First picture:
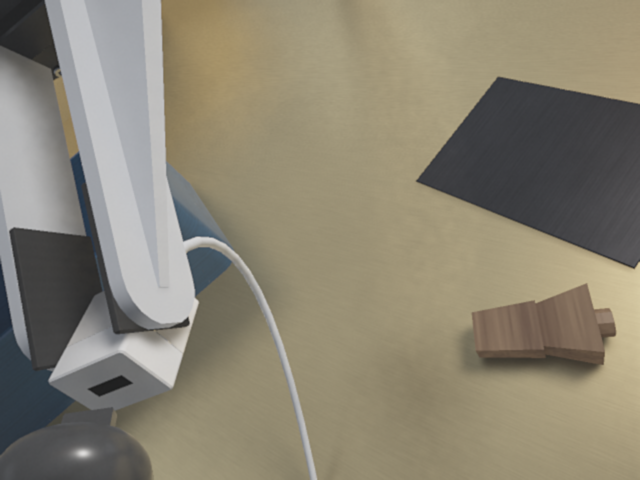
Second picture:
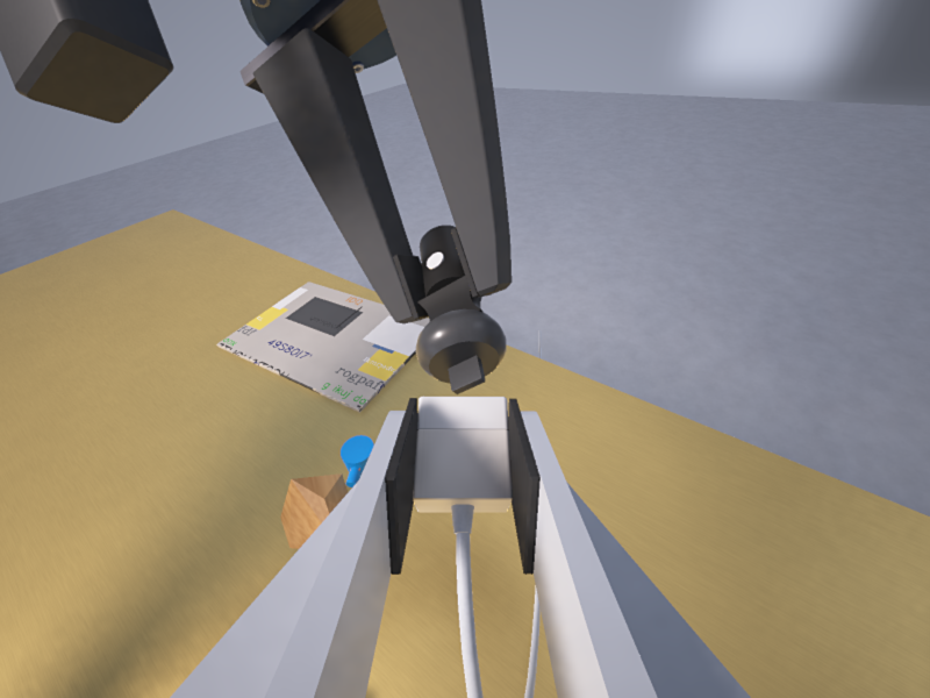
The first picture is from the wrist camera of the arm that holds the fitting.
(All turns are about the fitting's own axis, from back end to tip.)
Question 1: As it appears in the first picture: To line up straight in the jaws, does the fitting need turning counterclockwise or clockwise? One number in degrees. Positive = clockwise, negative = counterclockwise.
0

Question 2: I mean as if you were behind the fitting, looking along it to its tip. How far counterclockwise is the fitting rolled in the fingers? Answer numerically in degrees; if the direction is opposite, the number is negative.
0
